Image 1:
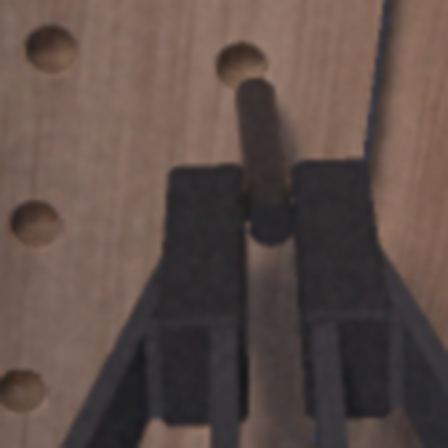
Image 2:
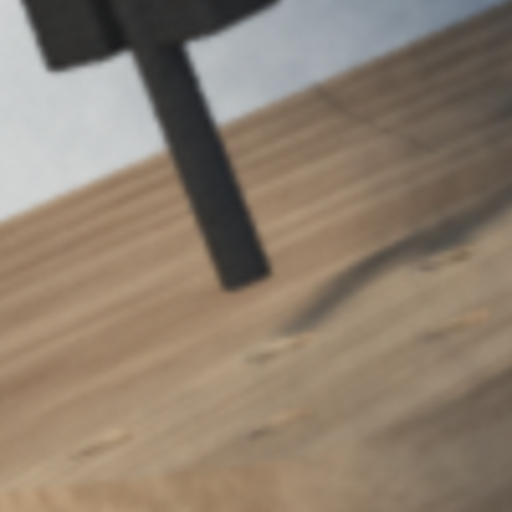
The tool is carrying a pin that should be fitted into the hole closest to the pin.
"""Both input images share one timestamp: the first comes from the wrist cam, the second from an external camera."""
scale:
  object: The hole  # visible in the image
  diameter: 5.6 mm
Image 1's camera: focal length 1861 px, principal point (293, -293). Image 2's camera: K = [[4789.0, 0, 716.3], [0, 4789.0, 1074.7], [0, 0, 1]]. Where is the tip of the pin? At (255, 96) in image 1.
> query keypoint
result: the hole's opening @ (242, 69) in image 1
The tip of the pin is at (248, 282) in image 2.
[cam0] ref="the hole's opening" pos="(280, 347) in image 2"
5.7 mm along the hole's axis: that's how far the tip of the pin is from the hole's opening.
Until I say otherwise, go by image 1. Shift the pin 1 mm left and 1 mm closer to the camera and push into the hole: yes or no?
No. Tilt the pin's tail end 3° left, pivoting on its tip. Then make that move, and slide it straight in.
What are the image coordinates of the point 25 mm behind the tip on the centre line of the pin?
(270, 215)
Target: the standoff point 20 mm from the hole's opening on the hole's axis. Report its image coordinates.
(242, 155)
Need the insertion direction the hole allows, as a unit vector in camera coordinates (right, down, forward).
[-0.03, -0.24, 0.97]
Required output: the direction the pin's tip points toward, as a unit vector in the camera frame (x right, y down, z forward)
[-0.08, -0.24, 0.97]
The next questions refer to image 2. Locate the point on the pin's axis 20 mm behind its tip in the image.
(159, 53)
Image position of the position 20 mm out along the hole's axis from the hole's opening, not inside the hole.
(198, 118)
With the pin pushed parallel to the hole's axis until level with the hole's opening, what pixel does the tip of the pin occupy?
(271, 347)
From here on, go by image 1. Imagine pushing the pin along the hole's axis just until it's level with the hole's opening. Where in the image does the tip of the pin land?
(254, 73)
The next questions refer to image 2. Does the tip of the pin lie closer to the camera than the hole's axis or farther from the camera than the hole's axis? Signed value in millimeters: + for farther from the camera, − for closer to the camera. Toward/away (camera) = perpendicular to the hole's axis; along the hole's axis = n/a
1
